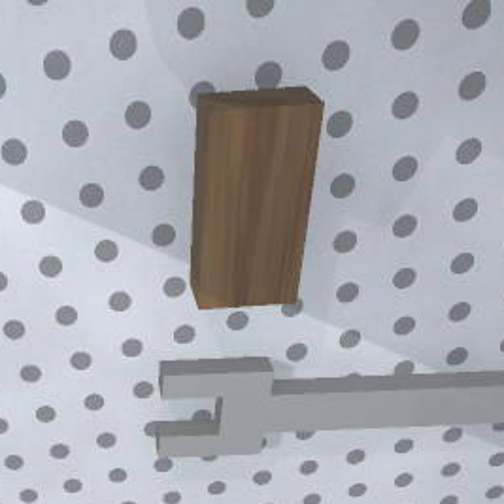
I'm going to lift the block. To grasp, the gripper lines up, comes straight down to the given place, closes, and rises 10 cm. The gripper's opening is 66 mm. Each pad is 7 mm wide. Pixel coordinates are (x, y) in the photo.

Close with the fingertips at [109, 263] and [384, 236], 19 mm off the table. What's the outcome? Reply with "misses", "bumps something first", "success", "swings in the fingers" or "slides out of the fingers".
misses
